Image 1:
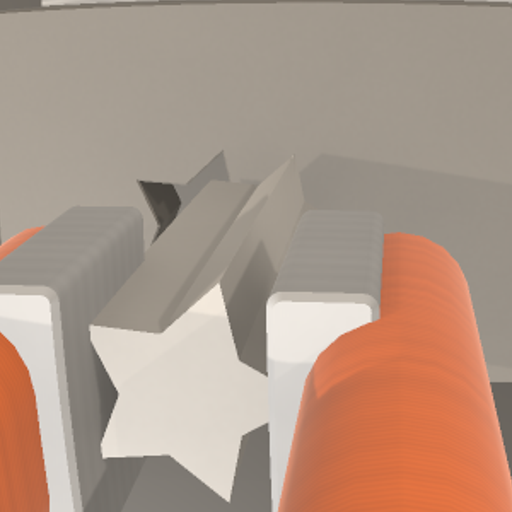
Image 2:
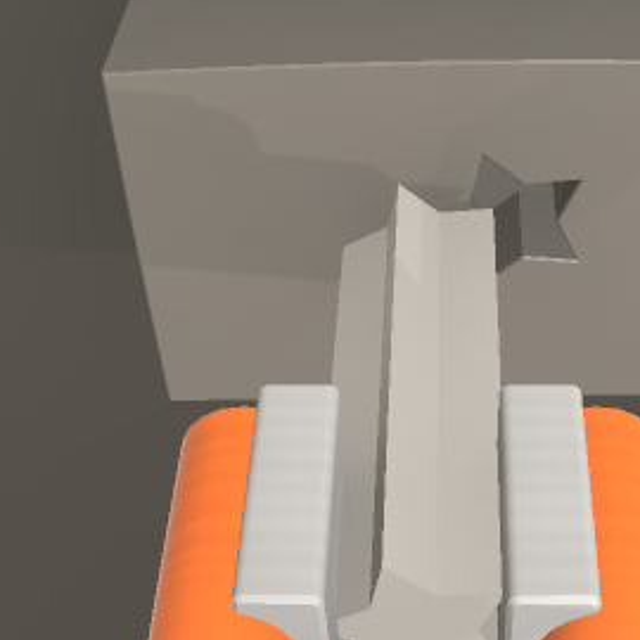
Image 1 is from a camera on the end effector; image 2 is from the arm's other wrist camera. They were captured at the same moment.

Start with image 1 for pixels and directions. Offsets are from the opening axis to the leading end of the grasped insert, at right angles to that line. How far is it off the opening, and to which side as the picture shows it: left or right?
9.6 mm to the right
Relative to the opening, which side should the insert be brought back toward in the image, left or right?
Left
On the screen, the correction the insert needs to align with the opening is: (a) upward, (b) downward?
(b) downward
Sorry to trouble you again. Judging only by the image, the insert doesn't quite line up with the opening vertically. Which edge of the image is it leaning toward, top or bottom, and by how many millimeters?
Top, 0.6 mm
